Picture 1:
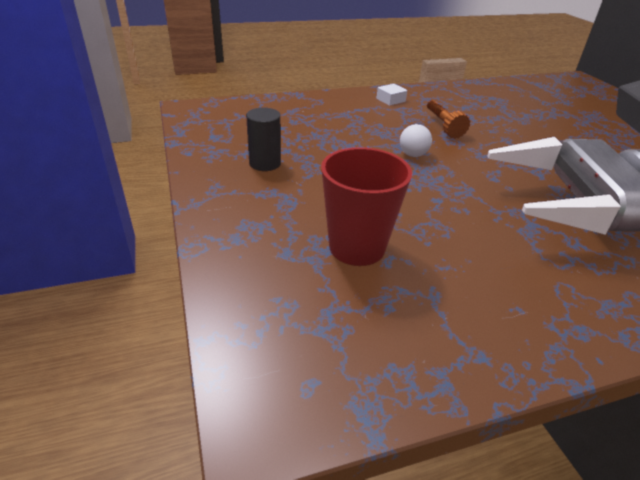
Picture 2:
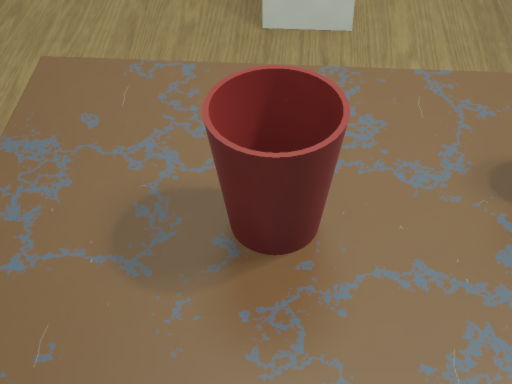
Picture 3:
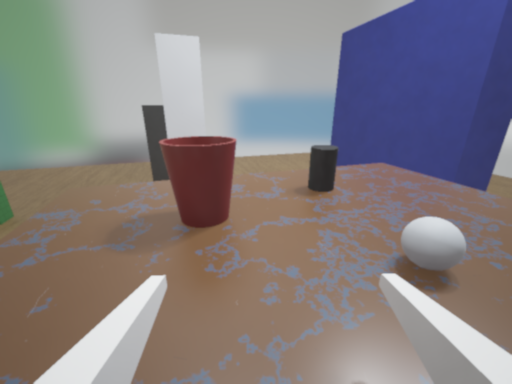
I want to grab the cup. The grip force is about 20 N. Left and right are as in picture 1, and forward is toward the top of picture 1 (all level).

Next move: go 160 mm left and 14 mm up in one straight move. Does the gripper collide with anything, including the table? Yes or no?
Yes
